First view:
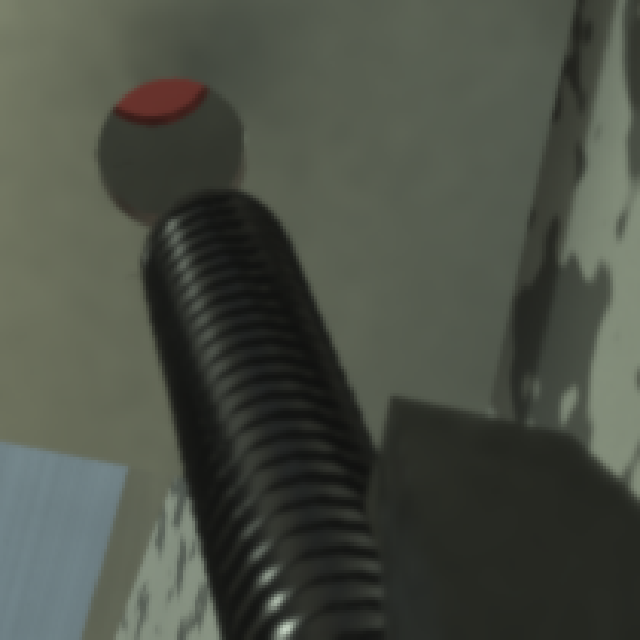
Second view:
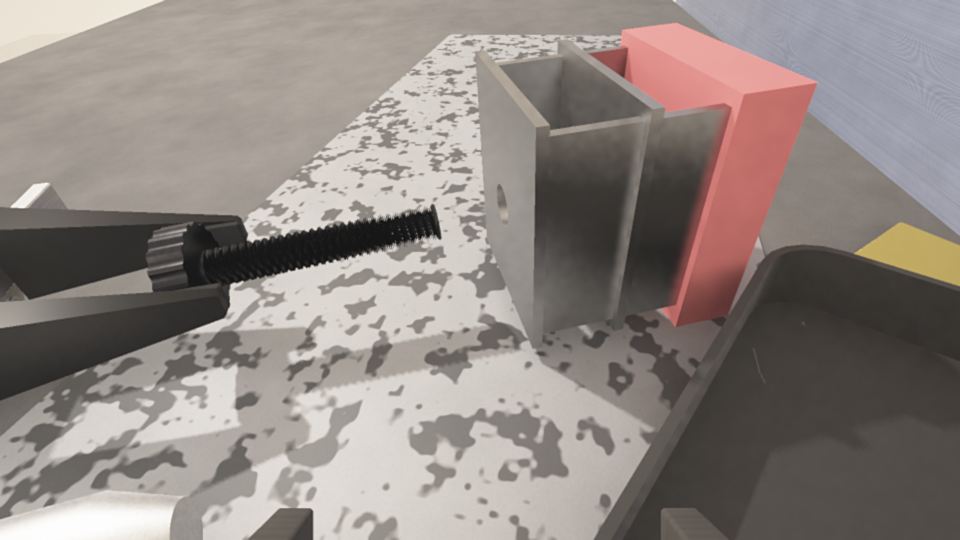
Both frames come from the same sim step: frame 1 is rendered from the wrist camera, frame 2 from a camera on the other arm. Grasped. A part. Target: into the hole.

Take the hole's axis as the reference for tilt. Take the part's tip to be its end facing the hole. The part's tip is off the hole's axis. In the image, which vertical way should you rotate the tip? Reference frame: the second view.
Down
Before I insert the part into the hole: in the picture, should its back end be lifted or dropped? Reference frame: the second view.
Lifted
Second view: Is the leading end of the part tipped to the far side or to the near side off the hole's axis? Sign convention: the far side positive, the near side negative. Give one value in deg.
-1
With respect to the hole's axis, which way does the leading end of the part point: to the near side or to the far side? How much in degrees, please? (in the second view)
1 degree to the near side
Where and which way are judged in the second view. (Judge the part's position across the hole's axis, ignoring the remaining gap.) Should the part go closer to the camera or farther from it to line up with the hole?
Closer
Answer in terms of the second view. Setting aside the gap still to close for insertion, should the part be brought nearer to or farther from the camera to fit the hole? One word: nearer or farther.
nearer
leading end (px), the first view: (215, 258)
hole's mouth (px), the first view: (172, 154)
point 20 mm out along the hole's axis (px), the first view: (191, 247)
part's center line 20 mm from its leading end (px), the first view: (255, 385)
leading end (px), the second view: (438, 221)
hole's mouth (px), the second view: (502, 205)
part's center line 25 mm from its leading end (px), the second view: (358, 238)
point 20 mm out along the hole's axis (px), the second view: (439, 216)
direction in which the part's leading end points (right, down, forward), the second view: [0.97, -0.22, 0.11]
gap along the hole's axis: 20.8 mm
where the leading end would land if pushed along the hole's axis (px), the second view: (502, 210)
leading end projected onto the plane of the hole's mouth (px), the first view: (192, 161)
